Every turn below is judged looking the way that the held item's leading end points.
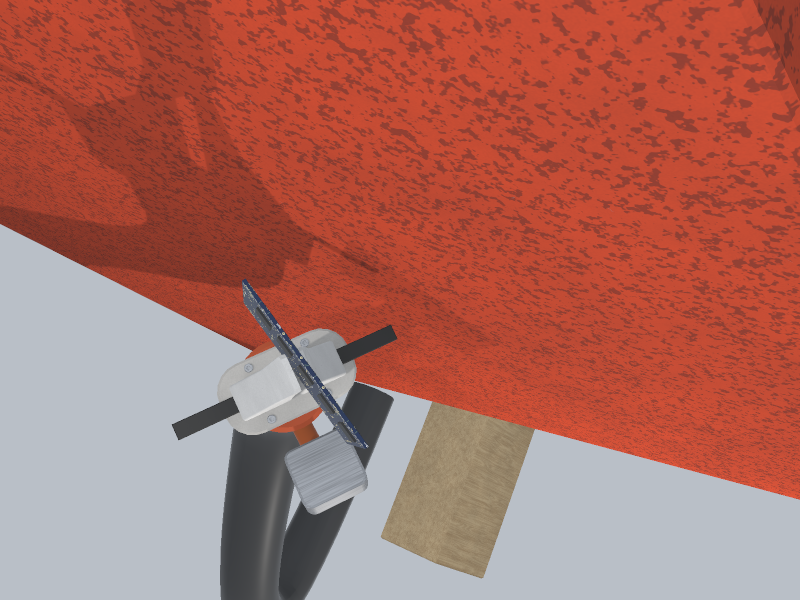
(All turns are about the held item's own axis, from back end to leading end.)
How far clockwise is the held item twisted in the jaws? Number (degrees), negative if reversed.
12
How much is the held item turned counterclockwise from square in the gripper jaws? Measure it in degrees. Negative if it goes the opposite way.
-12
